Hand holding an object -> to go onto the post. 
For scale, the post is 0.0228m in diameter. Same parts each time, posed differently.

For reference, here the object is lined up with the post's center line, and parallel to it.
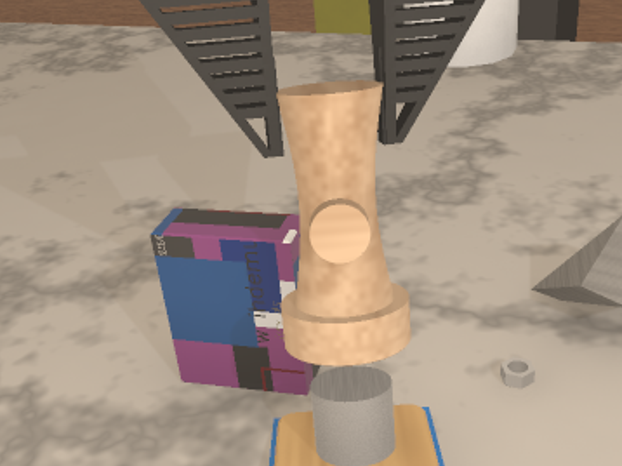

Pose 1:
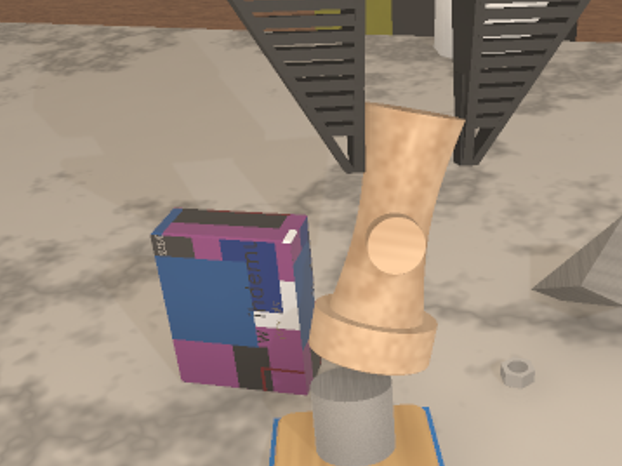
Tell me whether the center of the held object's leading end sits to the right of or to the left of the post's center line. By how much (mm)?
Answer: 5.6 mm right

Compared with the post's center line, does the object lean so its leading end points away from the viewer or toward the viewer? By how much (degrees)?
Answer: 4° toward
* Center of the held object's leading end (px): (368, 352)

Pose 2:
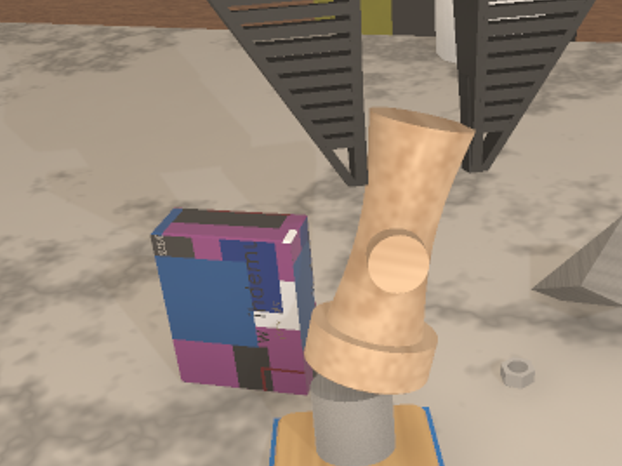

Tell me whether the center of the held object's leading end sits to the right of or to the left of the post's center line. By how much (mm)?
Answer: 4.5 mm right

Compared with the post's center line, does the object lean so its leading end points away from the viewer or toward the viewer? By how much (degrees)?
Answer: 0°
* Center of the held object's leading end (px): (366, 364)
